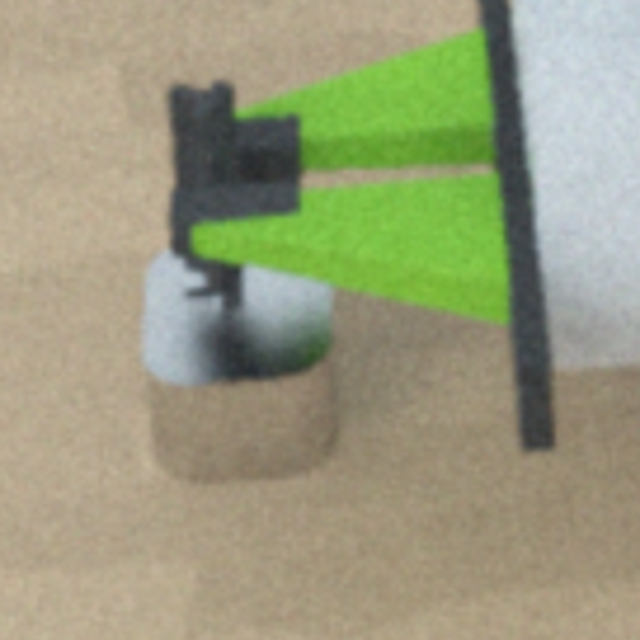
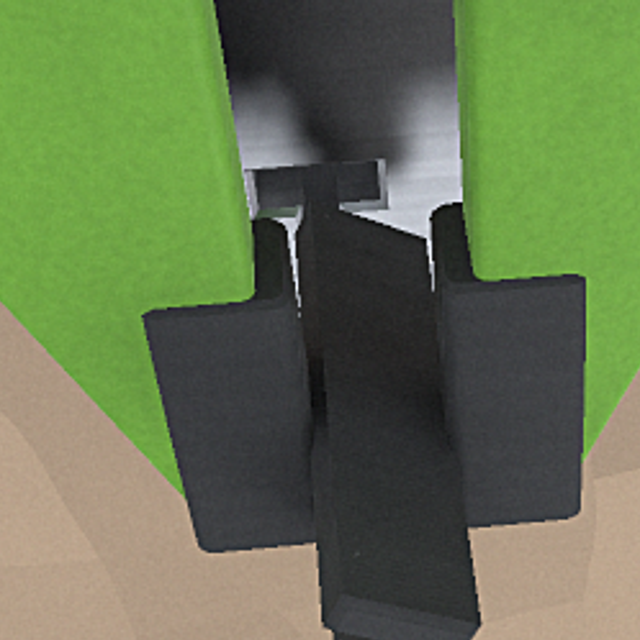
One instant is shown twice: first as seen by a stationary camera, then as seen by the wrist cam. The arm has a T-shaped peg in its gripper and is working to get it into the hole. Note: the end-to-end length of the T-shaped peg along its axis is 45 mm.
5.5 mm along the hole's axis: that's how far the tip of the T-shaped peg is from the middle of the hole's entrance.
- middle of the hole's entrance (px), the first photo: [214, 289]
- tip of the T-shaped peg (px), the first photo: [211, 273]
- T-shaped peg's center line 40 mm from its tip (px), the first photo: [196, 109]
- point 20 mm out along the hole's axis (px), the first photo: [207, 210]
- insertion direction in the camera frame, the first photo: [0.00, 0.86, 0.50]
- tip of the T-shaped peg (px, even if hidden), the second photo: [345, 261]
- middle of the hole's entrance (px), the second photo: [322, 222]
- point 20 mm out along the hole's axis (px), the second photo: [335, 375]
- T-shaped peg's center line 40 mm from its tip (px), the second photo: [379, 612]
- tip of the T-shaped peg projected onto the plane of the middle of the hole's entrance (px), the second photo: [341, 221]
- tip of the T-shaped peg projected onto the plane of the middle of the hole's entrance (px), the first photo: [213, 295]
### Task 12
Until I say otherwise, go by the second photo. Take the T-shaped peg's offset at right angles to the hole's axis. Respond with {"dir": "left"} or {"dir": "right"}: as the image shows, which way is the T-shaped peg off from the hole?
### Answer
{"dir": "right"}
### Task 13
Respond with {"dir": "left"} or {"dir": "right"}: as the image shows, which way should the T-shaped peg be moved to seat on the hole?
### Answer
{"dir": "left"}
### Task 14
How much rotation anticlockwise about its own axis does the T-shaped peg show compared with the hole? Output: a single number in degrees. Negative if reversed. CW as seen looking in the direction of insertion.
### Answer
-27.1
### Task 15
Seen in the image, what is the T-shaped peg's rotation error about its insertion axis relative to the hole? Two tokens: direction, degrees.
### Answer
clockwise 27.1
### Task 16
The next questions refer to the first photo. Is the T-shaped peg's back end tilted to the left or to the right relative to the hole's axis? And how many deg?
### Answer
0.0 degrees
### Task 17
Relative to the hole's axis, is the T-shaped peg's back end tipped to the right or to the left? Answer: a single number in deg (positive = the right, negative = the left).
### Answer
0.0
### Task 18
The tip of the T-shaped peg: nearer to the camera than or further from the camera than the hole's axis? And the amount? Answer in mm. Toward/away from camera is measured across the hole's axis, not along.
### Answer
nearer, 1.7 mm
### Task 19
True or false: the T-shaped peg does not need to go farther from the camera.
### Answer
False
